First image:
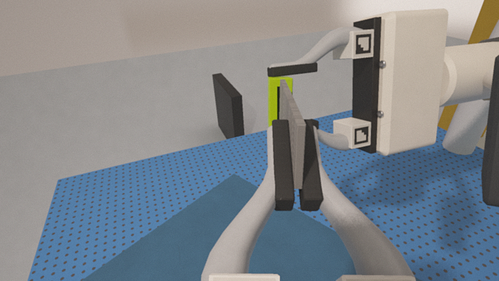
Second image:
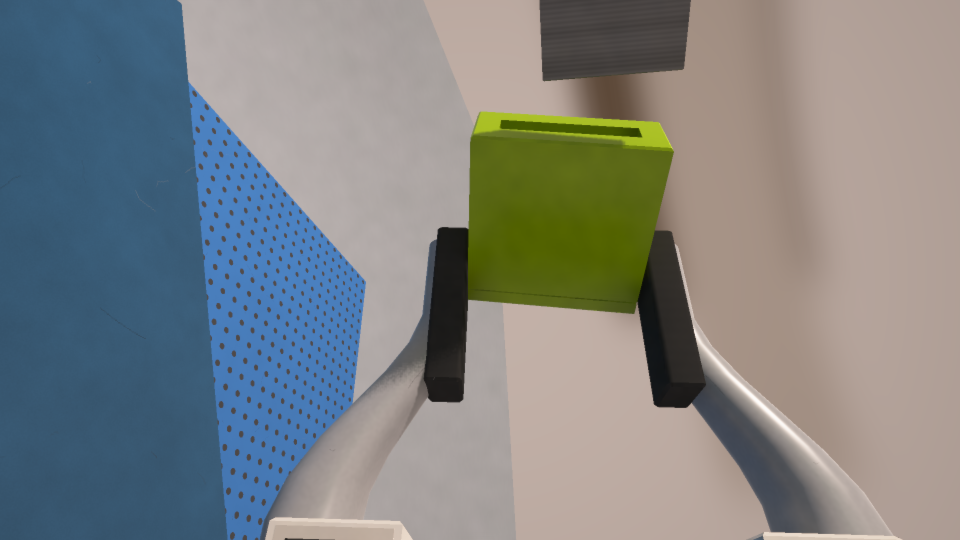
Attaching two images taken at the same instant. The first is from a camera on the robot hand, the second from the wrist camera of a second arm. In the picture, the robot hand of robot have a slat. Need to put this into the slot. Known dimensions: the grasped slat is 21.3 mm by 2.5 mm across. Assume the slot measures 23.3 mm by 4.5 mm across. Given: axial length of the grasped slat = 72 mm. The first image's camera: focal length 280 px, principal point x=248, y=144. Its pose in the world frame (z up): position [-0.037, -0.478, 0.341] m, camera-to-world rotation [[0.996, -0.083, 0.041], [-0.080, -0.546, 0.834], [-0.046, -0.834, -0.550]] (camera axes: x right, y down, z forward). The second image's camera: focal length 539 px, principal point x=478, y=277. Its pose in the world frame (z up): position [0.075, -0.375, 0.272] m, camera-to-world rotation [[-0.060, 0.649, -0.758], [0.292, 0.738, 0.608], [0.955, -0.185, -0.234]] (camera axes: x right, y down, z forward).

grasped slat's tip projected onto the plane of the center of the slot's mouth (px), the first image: x=280, y=97
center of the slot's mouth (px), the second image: x=569, y=128
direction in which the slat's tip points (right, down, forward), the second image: [0.11, 0.82, 0.56]

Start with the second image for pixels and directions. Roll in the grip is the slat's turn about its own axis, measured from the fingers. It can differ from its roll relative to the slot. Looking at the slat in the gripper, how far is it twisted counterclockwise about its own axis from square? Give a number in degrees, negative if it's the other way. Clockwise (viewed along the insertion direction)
0
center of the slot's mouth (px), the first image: x=280, y=107
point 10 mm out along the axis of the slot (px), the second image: x=577, y=65
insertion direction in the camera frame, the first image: [0.04, -0.27, 0.96]
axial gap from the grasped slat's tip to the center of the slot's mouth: 9.0 mm
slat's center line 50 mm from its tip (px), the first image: x=291, y=132
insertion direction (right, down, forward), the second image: [-0.03, 0.82, 0.57]

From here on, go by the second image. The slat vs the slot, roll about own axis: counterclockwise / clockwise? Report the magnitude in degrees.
0°
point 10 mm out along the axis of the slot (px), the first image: x=282, y=109

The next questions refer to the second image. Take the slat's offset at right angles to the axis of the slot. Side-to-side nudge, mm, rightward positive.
-5.3 mm
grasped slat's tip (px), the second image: x=611, y=73
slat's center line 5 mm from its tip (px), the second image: x=612, y=39
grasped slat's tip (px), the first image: x=282, y=99
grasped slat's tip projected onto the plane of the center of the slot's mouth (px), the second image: x=602, y=130
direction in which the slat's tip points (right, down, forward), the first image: [0.04, -0.39, 0.92]

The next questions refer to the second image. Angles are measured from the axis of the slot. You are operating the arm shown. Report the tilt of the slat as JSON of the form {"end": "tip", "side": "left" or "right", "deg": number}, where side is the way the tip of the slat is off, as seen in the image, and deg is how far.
{"end": "tip", "side": "right", "deg": 8}

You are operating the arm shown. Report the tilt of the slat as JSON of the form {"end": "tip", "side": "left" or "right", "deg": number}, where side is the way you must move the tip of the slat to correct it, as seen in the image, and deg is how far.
{"end": "tip", "side": "left", "deg": 8}
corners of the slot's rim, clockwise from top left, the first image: x=277, y=86, x=285, y=86, x=284, y=127, x=276, y=127
